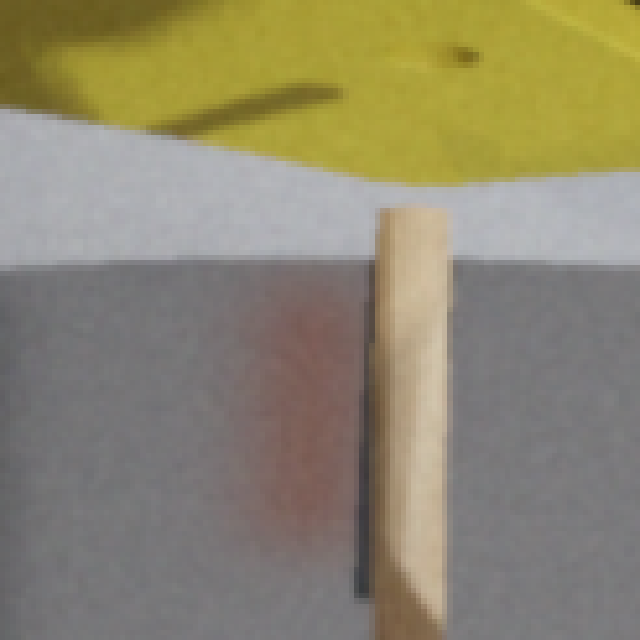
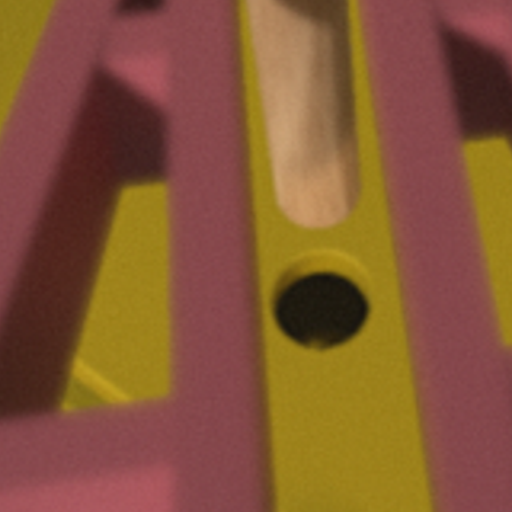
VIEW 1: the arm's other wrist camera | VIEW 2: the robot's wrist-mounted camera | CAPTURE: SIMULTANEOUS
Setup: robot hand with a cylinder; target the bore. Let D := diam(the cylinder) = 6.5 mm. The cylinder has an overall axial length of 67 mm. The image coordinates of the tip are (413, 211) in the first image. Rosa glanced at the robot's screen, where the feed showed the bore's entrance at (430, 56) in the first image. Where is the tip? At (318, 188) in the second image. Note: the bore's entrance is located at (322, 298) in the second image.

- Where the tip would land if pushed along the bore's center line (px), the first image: (424, 68)
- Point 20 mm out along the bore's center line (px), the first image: (414, 280)
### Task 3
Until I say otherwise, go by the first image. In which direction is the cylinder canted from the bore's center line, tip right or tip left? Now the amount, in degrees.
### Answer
Left, 2.2 deg
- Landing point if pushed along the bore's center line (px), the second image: (319, 254)
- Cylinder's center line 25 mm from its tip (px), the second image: (301, 29)
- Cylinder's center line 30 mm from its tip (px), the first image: (407, 548)
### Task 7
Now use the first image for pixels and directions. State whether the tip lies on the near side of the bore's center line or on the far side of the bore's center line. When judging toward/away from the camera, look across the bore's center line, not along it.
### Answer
Far side
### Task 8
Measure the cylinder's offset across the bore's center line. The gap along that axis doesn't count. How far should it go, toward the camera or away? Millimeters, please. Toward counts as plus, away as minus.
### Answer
+3.8 mm
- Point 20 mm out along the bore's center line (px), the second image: (320, 199)
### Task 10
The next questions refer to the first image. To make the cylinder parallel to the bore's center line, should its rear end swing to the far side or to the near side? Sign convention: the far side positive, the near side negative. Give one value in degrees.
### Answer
-1.3
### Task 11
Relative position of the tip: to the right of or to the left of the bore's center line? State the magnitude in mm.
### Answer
Left, 0.4 mm
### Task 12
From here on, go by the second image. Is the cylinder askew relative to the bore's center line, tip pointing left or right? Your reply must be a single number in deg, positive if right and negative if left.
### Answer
2.3
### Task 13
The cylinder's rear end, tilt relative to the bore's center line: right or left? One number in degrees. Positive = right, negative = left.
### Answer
-2.3
